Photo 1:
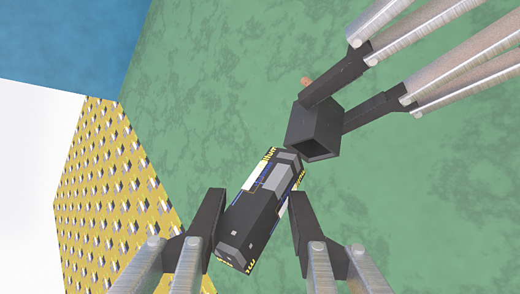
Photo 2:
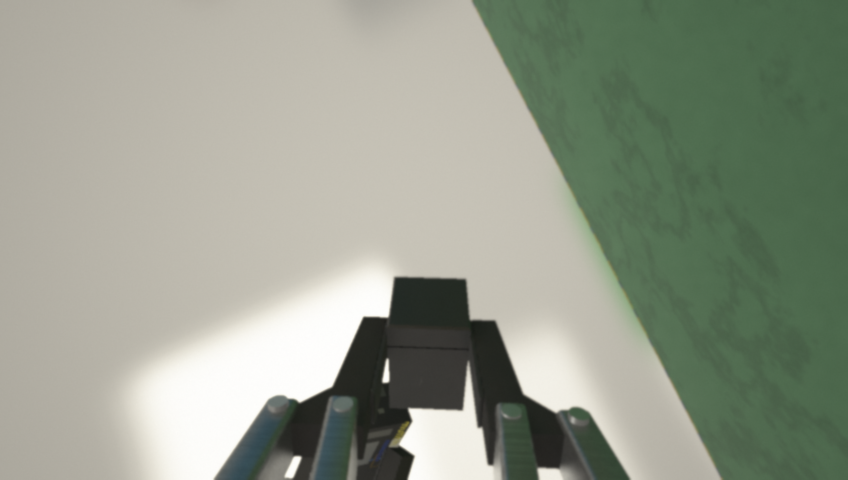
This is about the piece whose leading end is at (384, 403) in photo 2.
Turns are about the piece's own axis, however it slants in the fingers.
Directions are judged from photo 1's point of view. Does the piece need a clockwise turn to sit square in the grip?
yes

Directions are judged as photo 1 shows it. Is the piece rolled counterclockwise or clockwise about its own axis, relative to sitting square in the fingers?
counterclockwise

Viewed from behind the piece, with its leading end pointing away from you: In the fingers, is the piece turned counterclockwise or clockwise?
counterclockwise

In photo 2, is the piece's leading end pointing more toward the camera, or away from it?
toward

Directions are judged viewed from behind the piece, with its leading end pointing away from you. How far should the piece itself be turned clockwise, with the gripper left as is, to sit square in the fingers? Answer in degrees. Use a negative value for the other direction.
22
